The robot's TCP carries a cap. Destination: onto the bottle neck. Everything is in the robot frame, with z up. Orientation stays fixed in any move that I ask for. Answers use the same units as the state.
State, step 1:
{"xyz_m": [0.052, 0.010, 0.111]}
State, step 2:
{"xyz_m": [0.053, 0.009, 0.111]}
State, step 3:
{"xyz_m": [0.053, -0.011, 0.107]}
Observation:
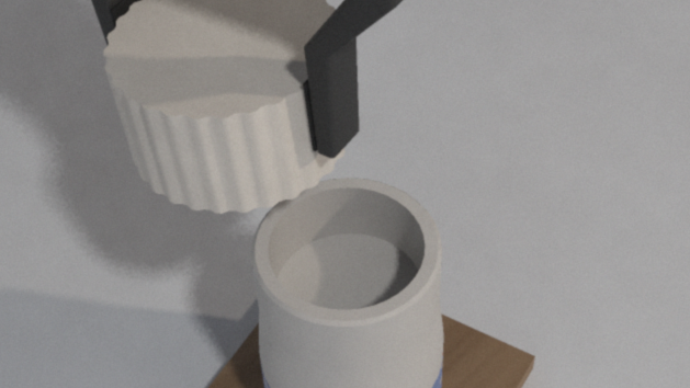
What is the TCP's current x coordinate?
0.053 m
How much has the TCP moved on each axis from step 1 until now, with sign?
[0.001, -0.021, -0.004]
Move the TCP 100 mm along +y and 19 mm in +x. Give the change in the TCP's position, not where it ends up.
[0.019, 0.100, 0.000]
